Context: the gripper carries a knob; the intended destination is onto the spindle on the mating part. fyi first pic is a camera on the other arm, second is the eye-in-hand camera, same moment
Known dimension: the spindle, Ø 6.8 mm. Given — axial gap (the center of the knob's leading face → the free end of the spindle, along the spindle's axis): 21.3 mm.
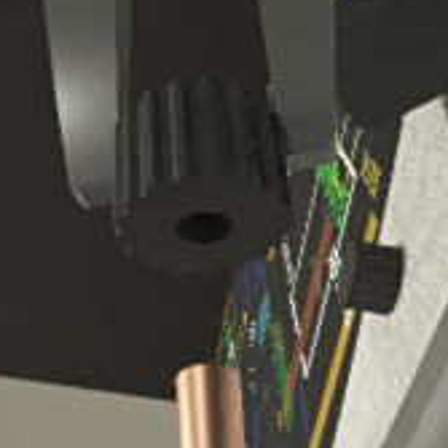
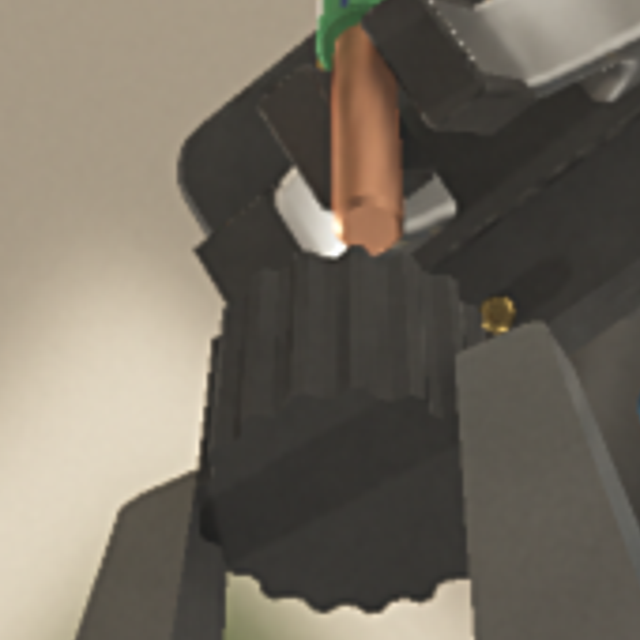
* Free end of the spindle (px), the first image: [207, 372]
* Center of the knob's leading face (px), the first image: [204, 228]
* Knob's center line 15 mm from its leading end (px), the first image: [197, 135]
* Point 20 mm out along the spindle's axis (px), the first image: [198, 220]
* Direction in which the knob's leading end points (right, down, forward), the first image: [0.07, 0.92, -0.38]
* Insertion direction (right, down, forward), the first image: [0.06, 0.92, -0.39]
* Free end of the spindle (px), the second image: [368, 229]
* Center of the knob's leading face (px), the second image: [350, 357]
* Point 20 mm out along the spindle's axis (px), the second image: [372, 376]
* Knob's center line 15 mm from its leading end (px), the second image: [352, 504]
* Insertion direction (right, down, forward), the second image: [0.00, -0.46, 0.89]
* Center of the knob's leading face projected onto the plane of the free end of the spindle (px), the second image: [349, 201]
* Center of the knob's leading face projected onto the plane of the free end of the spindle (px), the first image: [214, 385]
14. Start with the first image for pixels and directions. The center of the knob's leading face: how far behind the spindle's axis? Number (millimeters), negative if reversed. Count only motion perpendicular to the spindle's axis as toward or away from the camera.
3.5
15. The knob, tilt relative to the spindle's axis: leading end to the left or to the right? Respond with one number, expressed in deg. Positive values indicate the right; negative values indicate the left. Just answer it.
1
